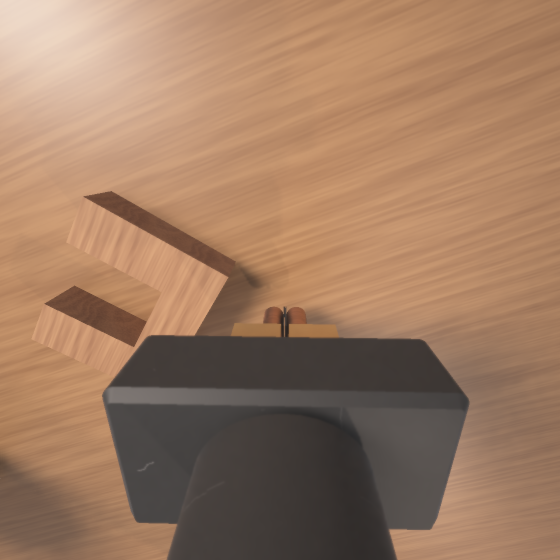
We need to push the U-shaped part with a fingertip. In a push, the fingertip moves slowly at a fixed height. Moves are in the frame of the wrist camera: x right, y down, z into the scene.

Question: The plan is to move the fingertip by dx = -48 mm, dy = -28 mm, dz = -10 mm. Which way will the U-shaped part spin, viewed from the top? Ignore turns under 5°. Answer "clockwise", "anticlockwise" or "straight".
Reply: anticlockwise

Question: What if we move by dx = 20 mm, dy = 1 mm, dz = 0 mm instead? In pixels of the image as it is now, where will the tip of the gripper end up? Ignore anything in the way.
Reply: [322, 318]

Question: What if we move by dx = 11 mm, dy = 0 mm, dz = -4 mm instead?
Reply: [307, 318]

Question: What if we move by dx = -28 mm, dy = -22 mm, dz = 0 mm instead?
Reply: [230, 274]
